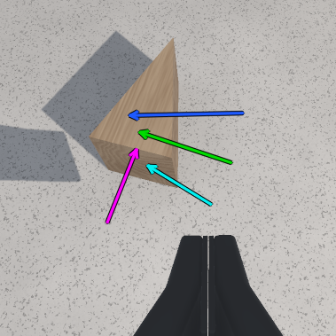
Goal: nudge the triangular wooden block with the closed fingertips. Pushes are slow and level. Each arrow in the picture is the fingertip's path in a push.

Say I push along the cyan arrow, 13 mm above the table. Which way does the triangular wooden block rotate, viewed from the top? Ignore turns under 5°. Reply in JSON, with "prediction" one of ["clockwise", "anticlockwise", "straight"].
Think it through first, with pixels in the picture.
The push goes from (210, 204) to (148, 165).
In the picture, it goes mostly left.
The center of mass is at (151, 127). Projected to the push's height, it's at (152, 133).
The push's line passes below the center of mass.
Pushing left, below the center of mass, turns it clockwise.
Answer: {"prediction": "clockwise"}
